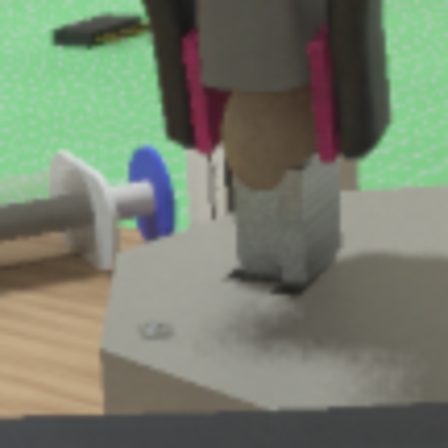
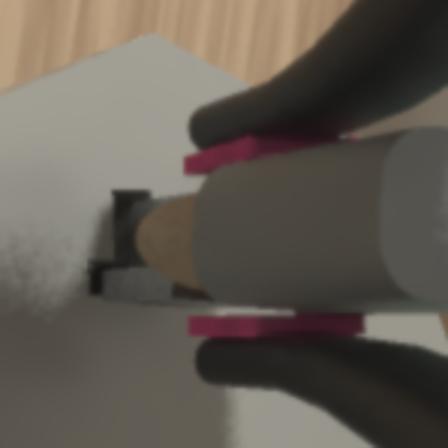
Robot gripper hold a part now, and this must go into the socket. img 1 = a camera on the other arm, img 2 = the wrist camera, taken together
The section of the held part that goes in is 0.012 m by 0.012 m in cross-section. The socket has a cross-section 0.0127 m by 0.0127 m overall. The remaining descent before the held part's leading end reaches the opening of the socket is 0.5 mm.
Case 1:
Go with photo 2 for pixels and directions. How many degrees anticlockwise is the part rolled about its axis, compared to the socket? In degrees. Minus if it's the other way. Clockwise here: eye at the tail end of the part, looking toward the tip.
-5.0

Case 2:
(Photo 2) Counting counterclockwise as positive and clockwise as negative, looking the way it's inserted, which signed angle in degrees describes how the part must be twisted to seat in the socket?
5.0°

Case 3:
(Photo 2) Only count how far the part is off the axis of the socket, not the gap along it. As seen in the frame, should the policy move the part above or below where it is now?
Above

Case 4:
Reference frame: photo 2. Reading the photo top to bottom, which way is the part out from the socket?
Toward the bottom

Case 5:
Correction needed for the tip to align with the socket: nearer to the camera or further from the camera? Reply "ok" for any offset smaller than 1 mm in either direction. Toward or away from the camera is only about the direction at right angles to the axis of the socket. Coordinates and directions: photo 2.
ok

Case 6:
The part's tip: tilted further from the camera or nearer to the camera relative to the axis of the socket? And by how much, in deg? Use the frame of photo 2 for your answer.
further, 2.8 degrees

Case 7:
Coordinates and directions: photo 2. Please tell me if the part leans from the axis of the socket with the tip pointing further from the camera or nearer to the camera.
further
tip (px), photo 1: (284, 272)
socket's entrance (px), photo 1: (272, 276)
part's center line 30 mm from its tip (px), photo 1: (274, 61)
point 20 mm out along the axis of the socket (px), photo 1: (266, 136)
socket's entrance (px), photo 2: (133, 242)
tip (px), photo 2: (141, 255)
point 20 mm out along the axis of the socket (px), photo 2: (235, 229)
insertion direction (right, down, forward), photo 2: [-0.37, 0.05, 0.93]
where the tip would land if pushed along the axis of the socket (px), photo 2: (139, 255)
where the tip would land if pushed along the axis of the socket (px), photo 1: (284, 275)
